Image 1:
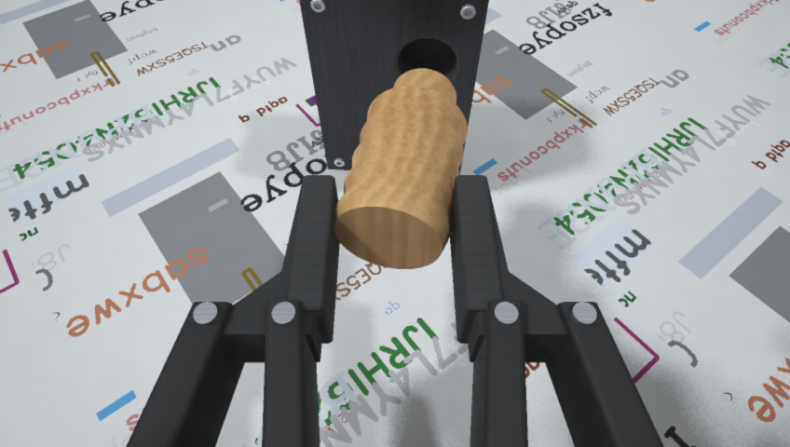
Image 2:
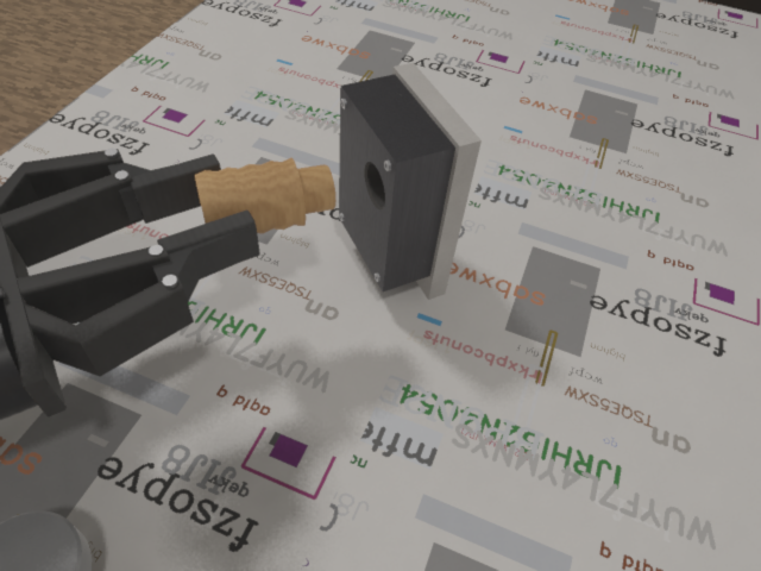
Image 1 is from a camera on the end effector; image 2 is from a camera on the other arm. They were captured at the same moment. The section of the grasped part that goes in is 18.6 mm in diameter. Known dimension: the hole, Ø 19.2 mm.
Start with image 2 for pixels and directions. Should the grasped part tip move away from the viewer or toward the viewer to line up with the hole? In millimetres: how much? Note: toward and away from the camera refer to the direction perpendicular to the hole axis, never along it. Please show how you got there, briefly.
Image 2: tip at [330, 186], hole at [374, 186]
Image 1: tip at [425, 93], hole at [427, 65]
Let g be the gap along the axis, d the offset away from image 2's camera, and s the offset downward in image 2
s ≈ -4.4 mm
In image 2 it looks 17.6 mm out along the axis: 0.94 g + 0.35 d = 17.6
In image 1 it looks 0.0 mm across the axis (right is positive): -0.71 d + 0.71 s = 0.0
Solving: g = 20.4 mm, d = -4.4 mm
Answer: 4.4 mm away
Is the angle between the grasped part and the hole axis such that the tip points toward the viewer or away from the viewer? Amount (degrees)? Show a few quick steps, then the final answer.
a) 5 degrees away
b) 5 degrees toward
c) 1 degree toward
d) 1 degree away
If it were straight, the grasped part would be seen about 74° from end-on
It's seen about 79° from end-on
Its back end leans 79 - 74 = 5° away from the viewer, so its tip points toward the viewer
Answer: b
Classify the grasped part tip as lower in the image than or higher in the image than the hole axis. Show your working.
Tip at [330, 186], hole at [374, 186]
Gap along the axis ≈ 20.5 mm
Pushed straight in, it lands at [375, 174]
Its miss has a component of 10.6 px toward the top of the picture
Scale that way ≈ 2.38 px/mm
Offset = 10.6 / 2.38 = 4.5 mm
Answer: Higher
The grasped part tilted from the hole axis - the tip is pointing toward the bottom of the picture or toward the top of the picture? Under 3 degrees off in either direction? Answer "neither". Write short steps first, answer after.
Tip at [330, 186]
50 mm back along its center line: [206, 207]
If it were straight, that would be at [209, 218]
The difference has a component of 12.1 px toward the top of the picture
At about 2.63 px/mm, that's 12.1 / 2.63 = 4.6 mm
Its back end leans asin(4.6 / 50) = 5° that way, so its tip points toward the bottom of the picture
Answer: Down
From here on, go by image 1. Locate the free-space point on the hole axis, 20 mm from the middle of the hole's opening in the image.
[424, 108]
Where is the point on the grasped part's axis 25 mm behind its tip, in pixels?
[409, 156]
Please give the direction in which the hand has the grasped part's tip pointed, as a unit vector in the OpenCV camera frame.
[0.20, -0.81, 0.56]
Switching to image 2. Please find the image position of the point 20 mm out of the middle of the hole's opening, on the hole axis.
[331, 197]
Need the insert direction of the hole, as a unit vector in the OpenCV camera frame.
[0.90, -0.30, 0.32]
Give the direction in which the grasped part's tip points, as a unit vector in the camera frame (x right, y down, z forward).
[0.94, -0.20, 0.26]
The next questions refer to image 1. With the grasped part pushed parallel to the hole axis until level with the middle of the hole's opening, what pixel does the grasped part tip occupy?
[428, 49]
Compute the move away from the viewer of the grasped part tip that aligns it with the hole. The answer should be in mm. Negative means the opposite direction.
6.3
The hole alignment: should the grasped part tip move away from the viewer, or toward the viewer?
Away
